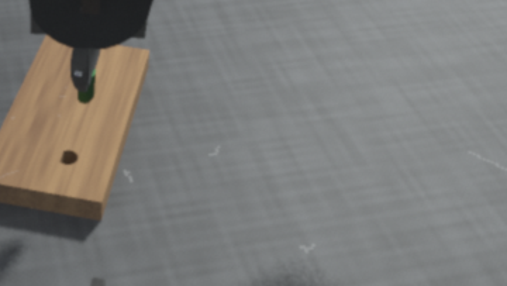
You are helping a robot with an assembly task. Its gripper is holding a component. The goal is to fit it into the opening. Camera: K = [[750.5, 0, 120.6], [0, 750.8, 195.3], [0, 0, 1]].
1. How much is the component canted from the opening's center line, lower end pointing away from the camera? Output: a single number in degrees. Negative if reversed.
4
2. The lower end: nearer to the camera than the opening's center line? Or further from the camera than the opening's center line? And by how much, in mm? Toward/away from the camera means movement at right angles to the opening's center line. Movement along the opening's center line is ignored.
Further, 1.4 mm
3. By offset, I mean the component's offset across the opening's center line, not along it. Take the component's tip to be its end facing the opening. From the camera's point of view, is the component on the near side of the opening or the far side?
The far side.
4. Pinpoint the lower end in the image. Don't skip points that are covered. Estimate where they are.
(84, 99)
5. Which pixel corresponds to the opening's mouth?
(67, 157)
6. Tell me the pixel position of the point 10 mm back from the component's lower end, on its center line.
(86, 61)
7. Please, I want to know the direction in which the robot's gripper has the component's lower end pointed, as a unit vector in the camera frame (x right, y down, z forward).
[-0.07, 0.63, 0.77]
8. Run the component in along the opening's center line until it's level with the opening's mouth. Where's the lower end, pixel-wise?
(84, 152)
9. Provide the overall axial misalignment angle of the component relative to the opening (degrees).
5°
